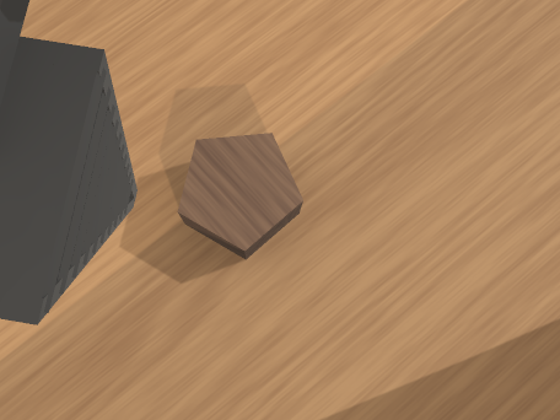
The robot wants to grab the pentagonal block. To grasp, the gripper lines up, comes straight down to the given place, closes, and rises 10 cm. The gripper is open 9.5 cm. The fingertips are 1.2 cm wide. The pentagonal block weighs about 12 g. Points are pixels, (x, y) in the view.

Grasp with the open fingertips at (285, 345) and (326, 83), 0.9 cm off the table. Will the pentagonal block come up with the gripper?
No.
